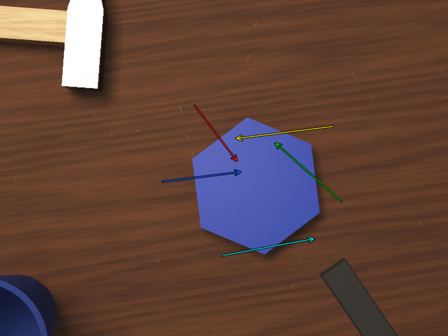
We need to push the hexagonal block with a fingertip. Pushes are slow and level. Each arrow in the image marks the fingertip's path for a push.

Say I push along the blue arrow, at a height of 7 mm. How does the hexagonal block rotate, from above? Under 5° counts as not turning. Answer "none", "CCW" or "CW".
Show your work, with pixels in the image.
The push goes from (162, 181) to (240, 172).
In the image, it goes mostly right.
The center of mass is at (255, 185).
The push's line passes above the center of mass.
Pushing right, above the center of mass, turns it clockwise.
Answer: CW
